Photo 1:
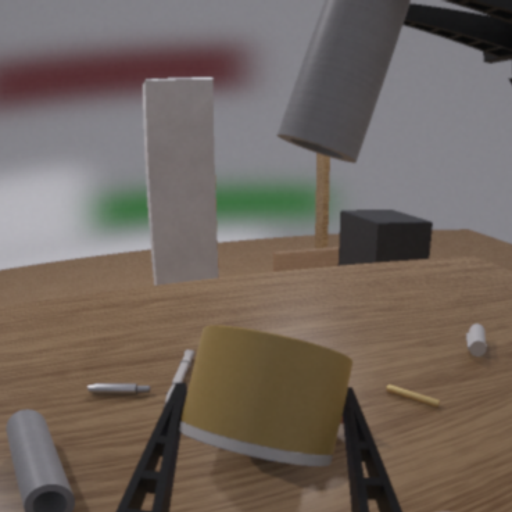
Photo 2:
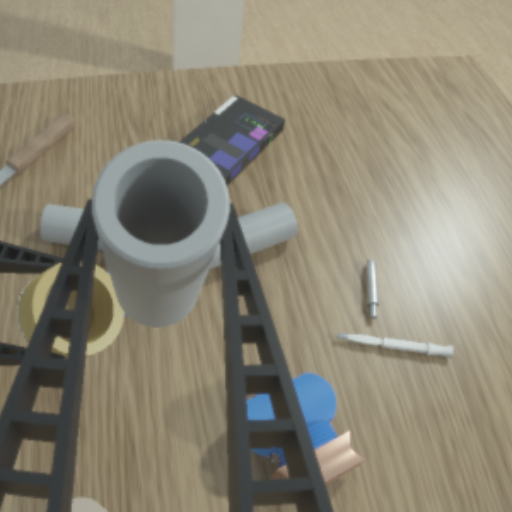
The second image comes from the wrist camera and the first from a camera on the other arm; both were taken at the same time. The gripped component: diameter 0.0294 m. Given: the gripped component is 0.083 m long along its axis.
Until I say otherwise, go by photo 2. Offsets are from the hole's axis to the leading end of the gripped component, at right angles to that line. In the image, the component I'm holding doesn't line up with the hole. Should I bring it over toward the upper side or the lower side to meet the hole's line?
upper
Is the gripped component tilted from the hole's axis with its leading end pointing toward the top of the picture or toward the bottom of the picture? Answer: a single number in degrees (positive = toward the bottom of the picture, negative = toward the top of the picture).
12
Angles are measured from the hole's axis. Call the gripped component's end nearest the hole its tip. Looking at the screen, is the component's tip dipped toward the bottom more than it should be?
Yes
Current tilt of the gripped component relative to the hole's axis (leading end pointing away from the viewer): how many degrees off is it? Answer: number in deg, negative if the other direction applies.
24
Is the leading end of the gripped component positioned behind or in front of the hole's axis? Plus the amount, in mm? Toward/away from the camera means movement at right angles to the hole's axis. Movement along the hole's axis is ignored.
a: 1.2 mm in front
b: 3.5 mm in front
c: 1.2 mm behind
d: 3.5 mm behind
d
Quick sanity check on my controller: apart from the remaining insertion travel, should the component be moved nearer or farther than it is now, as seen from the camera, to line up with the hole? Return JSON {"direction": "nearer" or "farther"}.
{"direction": "nearer"}
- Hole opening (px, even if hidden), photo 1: (277, 345)
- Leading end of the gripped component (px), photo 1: (316, 148)
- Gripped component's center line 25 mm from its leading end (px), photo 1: (338, 84)
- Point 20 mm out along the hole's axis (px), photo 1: (292, 282)
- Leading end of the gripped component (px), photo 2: (157, 286)
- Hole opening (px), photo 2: (79, 307)
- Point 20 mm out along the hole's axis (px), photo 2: (95, 303)
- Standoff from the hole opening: 70.9 mm
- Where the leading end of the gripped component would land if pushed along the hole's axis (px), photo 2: (87, 308)
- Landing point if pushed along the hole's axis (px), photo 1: (273, 346)
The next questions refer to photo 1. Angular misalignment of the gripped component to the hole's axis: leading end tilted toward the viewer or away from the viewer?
Away
